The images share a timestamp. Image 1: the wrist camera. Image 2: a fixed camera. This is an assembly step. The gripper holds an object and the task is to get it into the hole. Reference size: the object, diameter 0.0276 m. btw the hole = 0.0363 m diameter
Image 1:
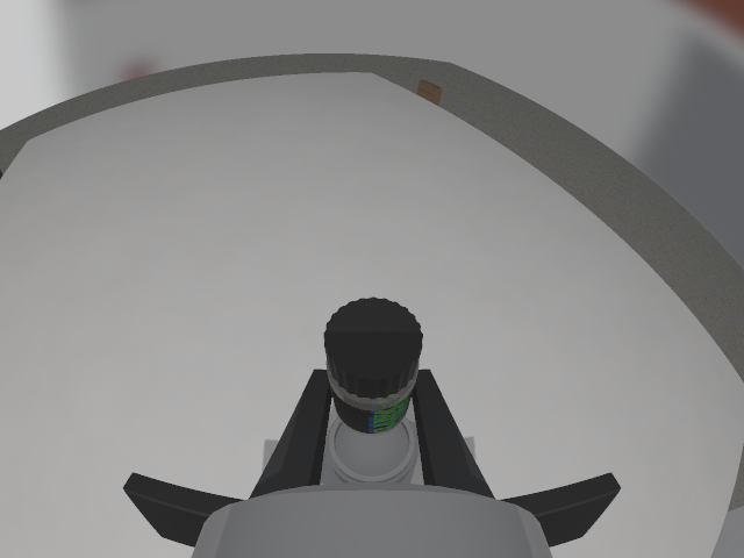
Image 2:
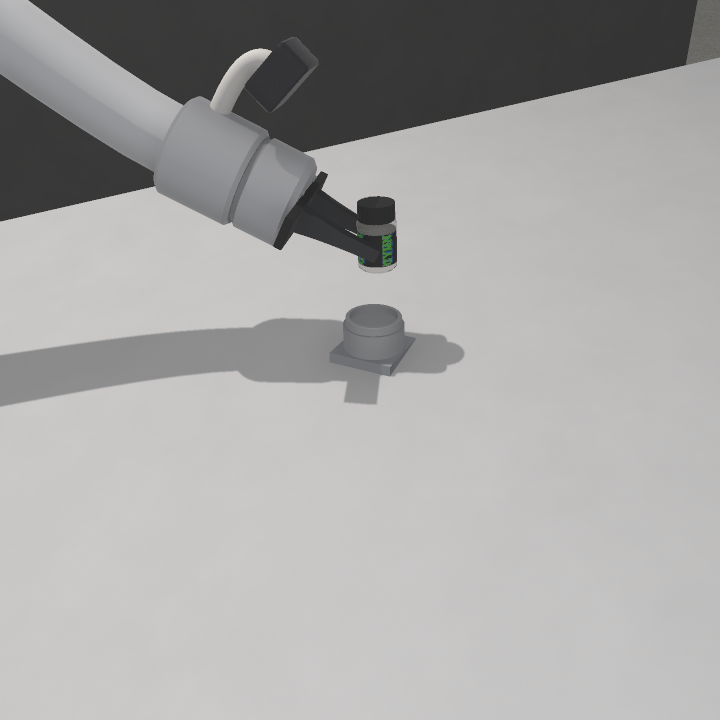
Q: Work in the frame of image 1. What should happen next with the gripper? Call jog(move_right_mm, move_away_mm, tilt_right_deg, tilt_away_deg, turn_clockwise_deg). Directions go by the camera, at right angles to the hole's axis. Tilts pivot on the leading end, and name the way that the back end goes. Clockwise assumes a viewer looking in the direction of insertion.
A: jog(0.1, -3.0, -1, 2, 0)
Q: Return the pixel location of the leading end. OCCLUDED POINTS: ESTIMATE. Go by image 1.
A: [371, 403]
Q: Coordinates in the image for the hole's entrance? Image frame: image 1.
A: [371, 440]
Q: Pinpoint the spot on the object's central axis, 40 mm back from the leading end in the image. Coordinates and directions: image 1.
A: [373, 350]
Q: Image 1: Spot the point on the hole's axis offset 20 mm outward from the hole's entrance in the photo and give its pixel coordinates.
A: [371, 426]
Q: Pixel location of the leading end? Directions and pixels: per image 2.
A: [377, 267]
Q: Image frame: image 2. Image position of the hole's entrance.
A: [373, 315]
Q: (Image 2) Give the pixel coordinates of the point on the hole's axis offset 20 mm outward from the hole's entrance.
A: [373, 290]
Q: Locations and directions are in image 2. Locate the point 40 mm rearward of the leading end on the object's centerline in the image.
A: [376, 212]
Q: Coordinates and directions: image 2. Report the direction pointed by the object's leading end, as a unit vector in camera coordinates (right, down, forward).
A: [0.04, 0.87, 0.50]
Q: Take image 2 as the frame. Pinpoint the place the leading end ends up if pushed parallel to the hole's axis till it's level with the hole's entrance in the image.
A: [377, 315]
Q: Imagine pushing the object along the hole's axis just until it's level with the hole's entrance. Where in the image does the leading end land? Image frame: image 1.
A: [371, 434]
